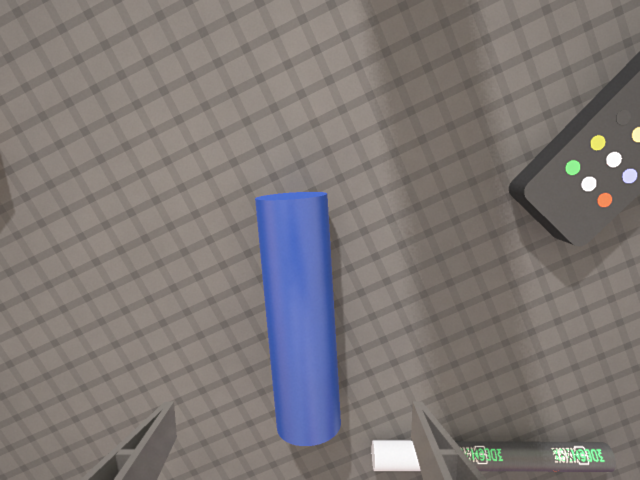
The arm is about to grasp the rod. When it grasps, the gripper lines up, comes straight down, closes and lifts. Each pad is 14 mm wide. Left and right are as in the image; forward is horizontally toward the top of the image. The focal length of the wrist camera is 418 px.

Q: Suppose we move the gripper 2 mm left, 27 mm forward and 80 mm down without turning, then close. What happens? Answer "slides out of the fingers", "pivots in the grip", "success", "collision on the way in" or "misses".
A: success

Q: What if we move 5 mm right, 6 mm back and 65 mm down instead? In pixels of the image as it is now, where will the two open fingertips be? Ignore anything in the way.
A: (230, 348) and (393, 348)

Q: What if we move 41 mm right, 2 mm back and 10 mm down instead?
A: (299, 407) and (520, 407)

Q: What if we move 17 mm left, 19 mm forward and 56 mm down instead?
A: (177, 306) and (351, 305)

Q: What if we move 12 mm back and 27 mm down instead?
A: (200, 404) and (396, 404)
